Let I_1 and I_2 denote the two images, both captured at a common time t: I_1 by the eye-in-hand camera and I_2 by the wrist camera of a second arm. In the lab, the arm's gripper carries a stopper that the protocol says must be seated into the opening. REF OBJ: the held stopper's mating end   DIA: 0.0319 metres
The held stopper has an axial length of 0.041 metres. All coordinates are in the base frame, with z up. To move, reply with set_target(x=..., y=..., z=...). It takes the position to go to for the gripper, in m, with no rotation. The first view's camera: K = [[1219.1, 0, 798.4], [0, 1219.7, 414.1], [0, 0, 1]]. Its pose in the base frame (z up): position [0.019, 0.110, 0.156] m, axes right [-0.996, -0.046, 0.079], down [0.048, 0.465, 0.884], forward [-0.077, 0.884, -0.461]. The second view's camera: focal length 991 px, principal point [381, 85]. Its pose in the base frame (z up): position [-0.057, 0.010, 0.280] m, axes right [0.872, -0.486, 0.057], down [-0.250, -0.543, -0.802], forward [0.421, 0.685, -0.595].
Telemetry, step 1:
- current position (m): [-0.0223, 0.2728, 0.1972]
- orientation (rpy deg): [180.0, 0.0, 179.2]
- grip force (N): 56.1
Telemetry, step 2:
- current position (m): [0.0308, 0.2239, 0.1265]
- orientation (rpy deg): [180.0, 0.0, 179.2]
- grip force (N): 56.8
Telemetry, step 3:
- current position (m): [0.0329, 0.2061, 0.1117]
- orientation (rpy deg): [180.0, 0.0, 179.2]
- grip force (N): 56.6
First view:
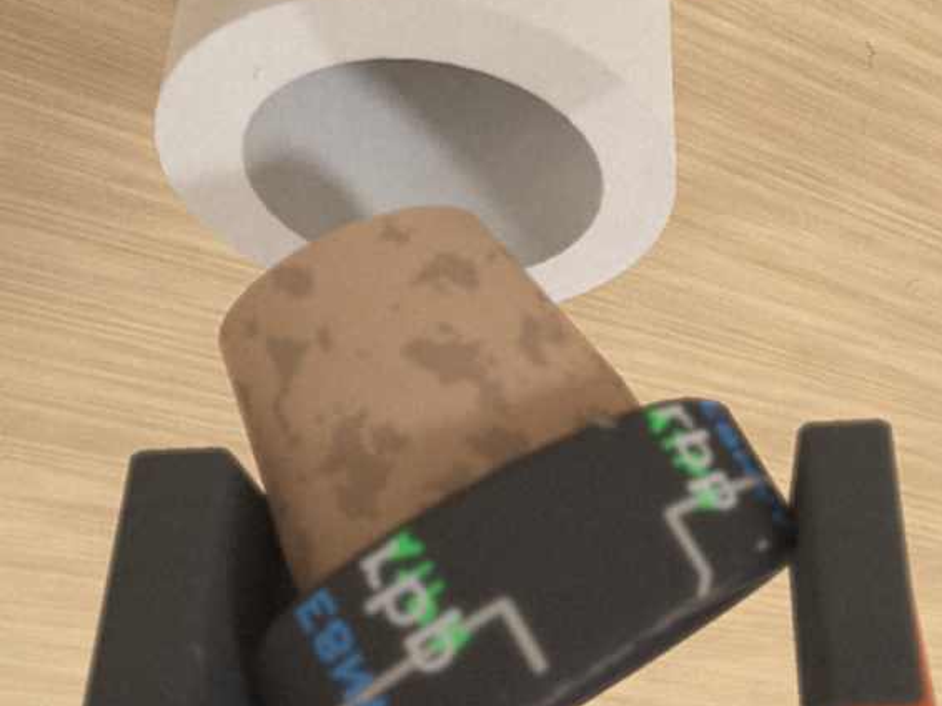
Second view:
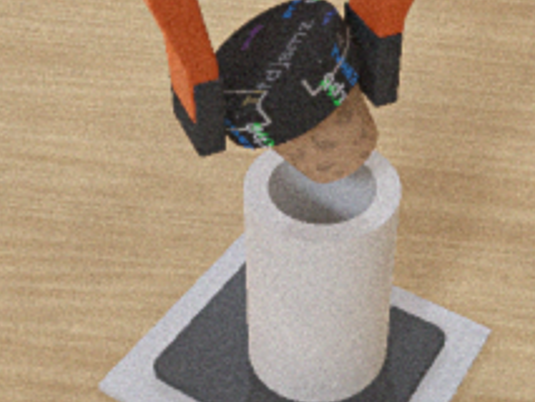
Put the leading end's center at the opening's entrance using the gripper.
set_target(x=0.0276, y=0.2066, z=0.0992)

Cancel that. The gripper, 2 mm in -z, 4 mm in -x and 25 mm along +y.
set_target(x=0.0289, y=0.2311, z=0.1097)

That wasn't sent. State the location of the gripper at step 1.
[-0.0223, 0.2728, 0.1972]
